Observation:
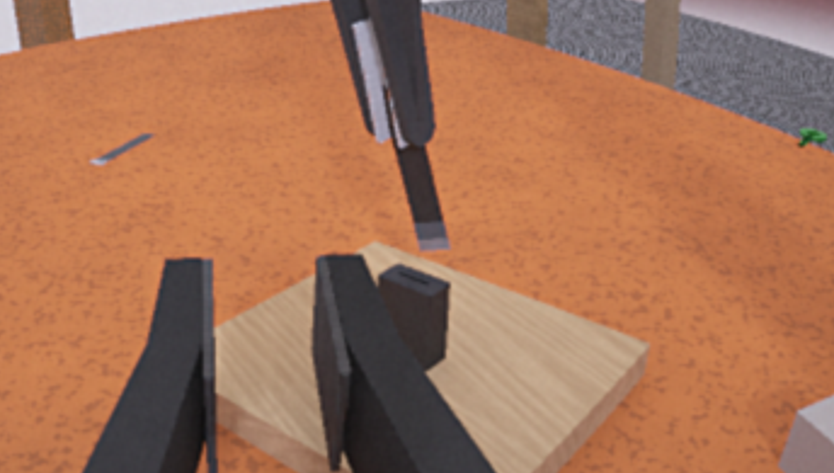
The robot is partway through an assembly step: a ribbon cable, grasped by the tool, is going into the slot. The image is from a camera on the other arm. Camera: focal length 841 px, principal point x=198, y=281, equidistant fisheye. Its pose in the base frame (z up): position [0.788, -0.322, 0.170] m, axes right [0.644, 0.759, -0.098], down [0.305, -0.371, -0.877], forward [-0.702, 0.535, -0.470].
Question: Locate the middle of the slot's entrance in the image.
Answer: x=413, y=277
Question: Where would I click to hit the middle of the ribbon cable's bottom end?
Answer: x=435, y=250
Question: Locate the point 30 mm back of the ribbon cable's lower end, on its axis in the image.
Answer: x=414, y=165
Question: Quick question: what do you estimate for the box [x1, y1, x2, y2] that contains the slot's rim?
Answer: [397, 271, 430, 284]
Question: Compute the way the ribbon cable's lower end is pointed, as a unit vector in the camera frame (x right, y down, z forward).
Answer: [0.32, 0.87, 0.37]
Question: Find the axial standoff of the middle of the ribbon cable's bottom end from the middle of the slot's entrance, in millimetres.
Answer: 4.8 mm
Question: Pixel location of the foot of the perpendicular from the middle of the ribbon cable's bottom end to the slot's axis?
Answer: x=414, y=264
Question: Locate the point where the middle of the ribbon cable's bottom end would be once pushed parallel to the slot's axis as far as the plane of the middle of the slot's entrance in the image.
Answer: x=434, y=263
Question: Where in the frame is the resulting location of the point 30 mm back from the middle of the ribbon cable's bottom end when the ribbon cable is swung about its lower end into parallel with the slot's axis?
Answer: x=437, y=163
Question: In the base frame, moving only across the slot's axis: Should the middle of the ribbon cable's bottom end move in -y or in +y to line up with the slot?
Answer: -y
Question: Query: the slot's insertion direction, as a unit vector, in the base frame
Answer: [0.00, 0.00, -1.00]
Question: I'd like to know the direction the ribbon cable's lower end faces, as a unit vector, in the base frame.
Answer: [0.21, 0.12, -0.97]
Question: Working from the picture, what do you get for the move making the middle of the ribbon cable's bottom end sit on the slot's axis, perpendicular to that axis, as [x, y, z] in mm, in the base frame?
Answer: [0.7, -12.5, 0.0]
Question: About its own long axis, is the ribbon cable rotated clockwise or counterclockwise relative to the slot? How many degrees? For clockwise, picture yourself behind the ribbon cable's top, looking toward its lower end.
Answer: Hard to tell from this view: somewhere between 10.0° clockwise and 25.0° counterclockwise. I'd look again from closer, or from another side.
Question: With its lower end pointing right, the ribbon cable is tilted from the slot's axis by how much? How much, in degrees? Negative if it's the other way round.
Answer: +14.0
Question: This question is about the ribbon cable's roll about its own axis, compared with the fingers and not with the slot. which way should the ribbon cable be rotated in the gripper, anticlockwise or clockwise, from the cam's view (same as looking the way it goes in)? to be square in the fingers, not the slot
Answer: clockwise
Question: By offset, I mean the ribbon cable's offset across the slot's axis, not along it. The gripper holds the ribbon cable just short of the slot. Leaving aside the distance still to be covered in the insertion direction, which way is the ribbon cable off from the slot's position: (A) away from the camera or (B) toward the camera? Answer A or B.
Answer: A
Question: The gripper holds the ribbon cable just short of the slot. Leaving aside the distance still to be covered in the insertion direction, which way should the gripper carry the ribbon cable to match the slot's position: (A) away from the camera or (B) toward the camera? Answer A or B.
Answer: B
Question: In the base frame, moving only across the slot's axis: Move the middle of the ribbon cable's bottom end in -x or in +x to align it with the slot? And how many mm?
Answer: +x, 0.7 mm
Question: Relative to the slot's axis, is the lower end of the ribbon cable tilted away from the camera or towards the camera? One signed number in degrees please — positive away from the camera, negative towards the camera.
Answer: -1.6
